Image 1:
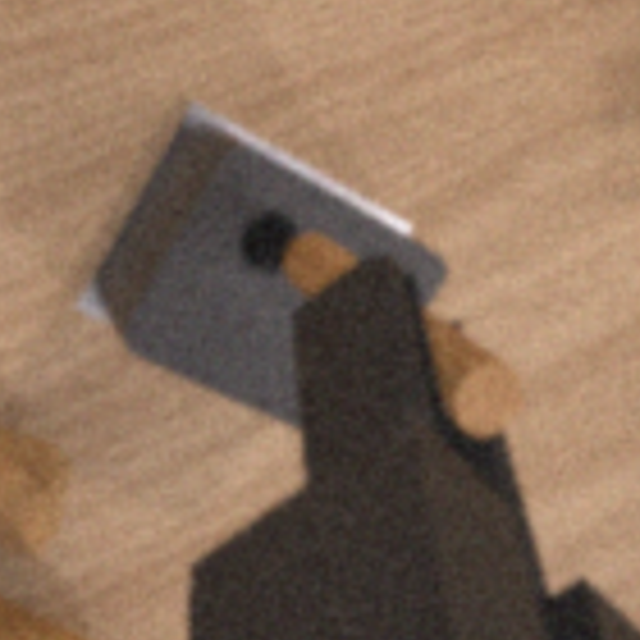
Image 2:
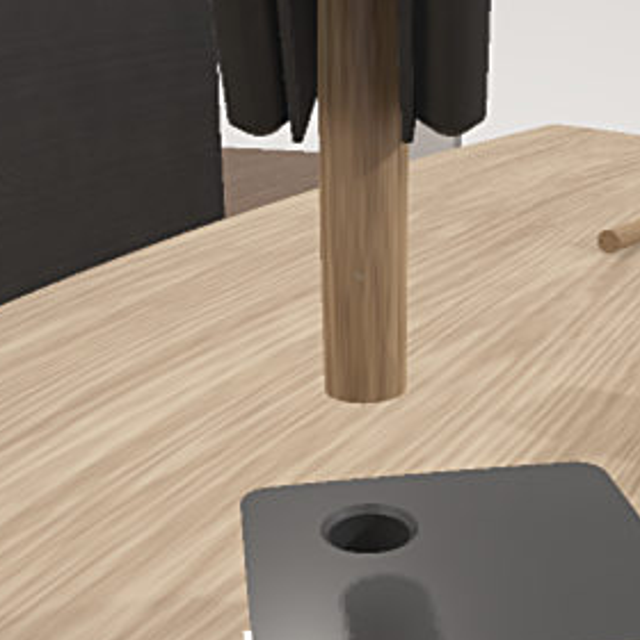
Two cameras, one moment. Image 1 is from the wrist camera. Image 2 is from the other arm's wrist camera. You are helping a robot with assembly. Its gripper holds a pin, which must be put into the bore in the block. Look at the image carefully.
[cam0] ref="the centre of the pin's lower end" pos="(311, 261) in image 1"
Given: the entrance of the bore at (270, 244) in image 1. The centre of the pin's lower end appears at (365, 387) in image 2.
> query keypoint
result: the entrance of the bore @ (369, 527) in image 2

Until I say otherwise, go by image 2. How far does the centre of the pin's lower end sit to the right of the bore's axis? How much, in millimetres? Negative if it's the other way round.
-0.1
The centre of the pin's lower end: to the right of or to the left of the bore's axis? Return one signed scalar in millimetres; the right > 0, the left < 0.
-0.1
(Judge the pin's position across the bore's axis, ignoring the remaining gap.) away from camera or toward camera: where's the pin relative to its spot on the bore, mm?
away from camera, 2.1 mm
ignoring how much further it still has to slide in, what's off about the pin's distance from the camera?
it's too far
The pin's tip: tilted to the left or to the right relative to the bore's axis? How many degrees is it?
0°
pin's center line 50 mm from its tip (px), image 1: (440, 361)
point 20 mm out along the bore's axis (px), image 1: (308, 275)
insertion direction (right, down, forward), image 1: [-0.38, -0.27, 0.88]
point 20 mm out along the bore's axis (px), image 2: (366, 381)
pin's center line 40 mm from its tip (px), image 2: (364, 48)
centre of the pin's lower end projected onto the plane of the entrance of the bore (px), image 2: (368, 519)
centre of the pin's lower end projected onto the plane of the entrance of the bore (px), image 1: (277, 234)
